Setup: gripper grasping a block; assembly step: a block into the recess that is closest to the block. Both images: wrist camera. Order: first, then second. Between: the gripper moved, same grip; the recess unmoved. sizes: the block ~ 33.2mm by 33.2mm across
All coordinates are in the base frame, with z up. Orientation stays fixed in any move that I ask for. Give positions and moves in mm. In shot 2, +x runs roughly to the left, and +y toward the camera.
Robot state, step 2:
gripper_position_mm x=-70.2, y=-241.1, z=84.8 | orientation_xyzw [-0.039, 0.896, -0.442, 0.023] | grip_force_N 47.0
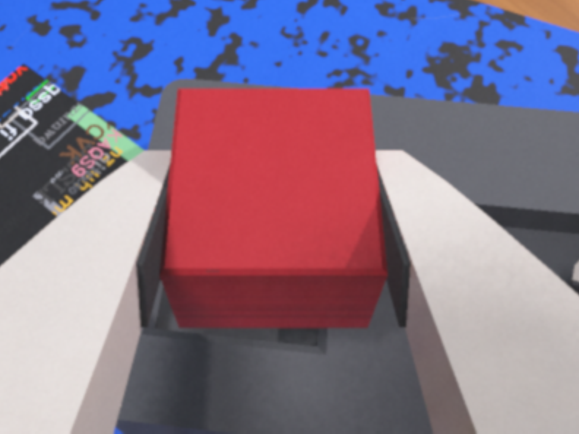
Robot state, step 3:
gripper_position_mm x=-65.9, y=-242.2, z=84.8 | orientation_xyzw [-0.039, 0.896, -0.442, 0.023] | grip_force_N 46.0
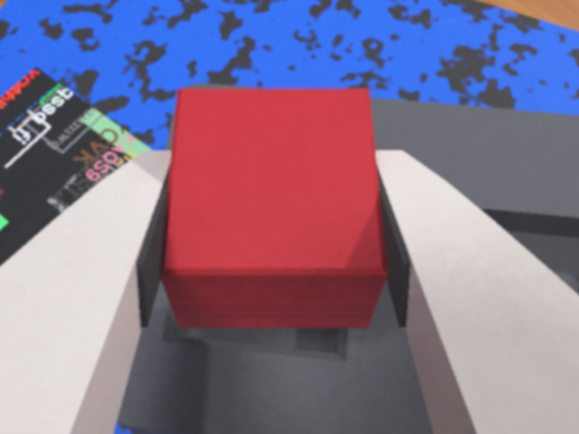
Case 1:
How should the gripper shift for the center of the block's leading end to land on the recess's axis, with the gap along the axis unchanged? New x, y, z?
x=-63.0, y=-247.8, z=84.8
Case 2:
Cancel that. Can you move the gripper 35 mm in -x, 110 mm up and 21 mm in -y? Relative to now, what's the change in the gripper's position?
x=-35.0, y=-21.0, z=110.0
